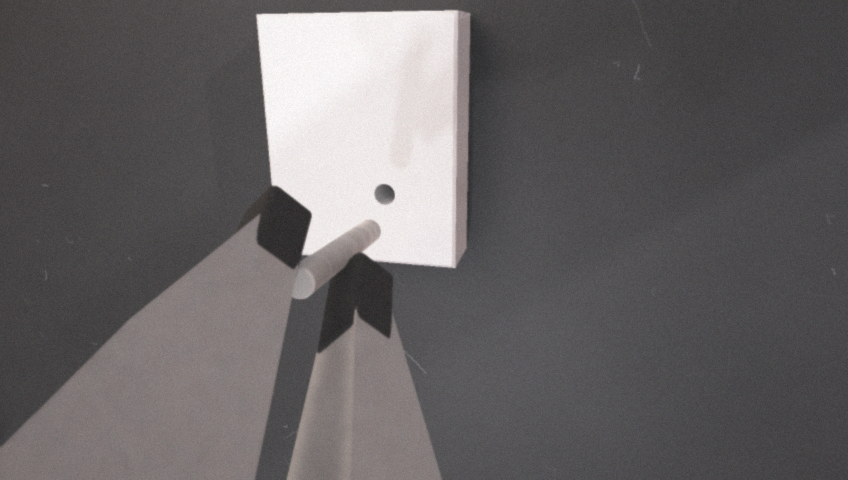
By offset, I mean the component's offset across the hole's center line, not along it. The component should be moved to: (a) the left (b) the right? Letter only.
a

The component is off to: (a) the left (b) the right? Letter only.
b

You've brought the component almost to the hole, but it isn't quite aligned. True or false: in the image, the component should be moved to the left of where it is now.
True

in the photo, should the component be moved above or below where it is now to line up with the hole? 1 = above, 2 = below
1

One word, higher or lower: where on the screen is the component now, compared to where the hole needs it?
lower

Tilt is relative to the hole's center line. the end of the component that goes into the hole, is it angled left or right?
left

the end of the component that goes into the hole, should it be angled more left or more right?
right

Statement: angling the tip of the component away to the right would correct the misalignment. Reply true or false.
true

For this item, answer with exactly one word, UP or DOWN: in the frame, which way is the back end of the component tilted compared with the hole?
UP
